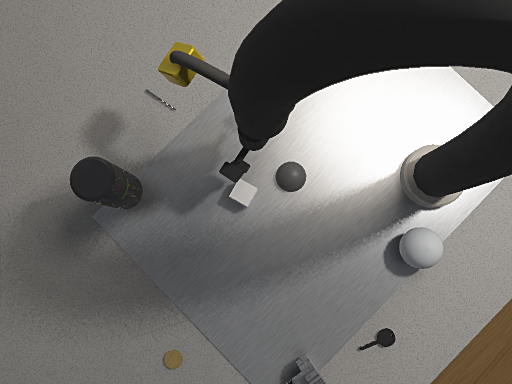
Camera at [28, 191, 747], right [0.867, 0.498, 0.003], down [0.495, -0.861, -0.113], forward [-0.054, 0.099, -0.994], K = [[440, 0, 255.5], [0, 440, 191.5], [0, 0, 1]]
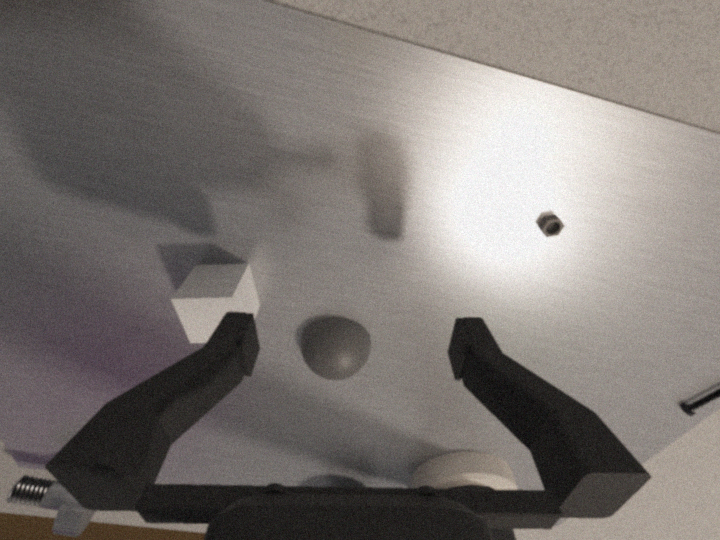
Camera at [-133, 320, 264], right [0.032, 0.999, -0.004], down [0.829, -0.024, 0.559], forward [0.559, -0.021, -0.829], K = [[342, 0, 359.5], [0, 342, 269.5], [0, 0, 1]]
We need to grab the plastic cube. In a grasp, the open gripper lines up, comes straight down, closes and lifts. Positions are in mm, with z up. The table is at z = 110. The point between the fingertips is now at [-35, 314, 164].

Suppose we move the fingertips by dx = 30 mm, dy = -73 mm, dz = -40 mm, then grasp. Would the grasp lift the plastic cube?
Yes.

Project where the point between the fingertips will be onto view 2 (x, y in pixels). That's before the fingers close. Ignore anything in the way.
[226, 323]
